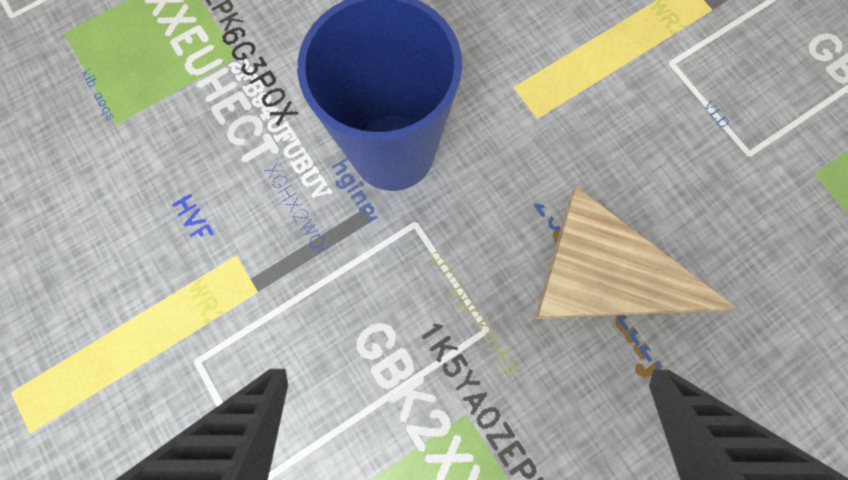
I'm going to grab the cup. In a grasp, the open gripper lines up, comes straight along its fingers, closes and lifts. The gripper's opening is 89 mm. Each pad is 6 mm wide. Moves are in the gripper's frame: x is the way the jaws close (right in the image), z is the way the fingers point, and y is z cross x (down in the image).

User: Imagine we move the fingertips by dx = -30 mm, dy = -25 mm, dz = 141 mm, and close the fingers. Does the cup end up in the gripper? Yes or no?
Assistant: Yes

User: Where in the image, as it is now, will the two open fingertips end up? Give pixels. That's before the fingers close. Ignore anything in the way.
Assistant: [283, 103] and [484, 103]

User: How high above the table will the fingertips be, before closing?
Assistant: 87 mm

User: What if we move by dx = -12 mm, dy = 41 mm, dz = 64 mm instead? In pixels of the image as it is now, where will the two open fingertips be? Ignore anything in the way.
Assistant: [305, 332] and [537, 333]

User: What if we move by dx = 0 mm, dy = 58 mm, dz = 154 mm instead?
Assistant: [364, 246] and [528, 246]

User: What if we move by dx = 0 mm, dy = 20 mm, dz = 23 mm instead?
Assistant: [312, 368] and [610, 369]

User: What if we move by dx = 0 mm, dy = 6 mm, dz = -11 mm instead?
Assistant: [279, 432] and [662, 433]

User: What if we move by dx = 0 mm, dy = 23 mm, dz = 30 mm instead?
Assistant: [318, 358] and [601, 359]
